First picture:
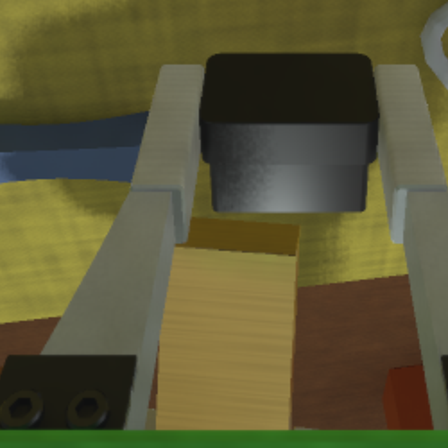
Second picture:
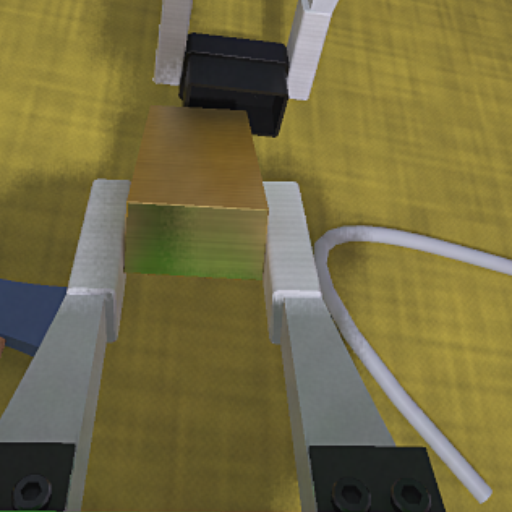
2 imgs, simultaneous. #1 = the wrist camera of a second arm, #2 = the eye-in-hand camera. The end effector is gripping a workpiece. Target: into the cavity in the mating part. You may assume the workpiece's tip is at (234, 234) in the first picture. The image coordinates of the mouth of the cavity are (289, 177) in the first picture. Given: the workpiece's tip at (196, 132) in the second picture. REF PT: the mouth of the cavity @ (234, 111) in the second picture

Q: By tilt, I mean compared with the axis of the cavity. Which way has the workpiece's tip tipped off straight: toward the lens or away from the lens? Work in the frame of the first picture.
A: Away from the lens, by 25.1°.
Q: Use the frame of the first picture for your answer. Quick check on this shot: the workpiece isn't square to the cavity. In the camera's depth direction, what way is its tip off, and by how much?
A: Away from the camera, 25.1°
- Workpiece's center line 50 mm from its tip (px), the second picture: (196, 200)
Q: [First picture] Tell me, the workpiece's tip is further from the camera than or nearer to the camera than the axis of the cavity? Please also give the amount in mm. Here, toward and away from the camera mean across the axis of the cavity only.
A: Nearer, 2.0 mm
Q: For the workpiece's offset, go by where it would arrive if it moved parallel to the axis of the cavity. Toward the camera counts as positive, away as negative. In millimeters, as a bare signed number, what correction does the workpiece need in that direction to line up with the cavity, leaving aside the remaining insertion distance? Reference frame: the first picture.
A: -2.0
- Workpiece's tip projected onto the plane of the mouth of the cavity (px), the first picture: (232, 186)
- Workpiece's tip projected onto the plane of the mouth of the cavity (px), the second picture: (197, 100)
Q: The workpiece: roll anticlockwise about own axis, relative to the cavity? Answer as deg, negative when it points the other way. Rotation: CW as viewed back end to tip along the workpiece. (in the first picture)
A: 4.5
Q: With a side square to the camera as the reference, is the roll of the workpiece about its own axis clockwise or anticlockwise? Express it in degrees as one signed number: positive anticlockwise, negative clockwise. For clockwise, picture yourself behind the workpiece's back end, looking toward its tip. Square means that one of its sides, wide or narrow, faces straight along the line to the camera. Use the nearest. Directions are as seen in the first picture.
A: 6.8
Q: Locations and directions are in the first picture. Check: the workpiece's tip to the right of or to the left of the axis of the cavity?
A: Left
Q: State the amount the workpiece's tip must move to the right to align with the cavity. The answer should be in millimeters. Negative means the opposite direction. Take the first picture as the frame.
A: 12.3
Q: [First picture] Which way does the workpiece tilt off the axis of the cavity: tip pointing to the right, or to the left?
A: Right
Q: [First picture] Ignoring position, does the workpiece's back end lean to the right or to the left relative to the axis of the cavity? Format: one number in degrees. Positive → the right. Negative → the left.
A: -3.8
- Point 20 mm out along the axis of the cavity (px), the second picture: (236, 155)
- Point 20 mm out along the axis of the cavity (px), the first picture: (289, 242)
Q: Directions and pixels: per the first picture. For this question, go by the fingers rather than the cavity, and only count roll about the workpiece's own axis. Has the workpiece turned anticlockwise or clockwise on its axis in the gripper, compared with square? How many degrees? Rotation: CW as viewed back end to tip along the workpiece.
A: Clockwise, 2.8°
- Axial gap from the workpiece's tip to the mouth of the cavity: 14.6 mm
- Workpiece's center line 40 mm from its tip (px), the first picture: (226, 410)
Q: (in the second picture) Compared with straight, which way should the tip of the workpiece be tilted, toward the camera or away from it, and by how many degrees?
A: Toward the camera, 25.3°
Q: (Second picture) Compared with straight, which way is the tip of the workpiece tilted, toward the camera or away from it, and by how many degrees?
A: Away from the camera, 25.3°
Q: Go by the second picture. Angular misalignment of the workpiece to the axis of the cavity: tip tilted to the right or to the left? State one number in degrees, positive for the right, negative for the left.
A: -1.2
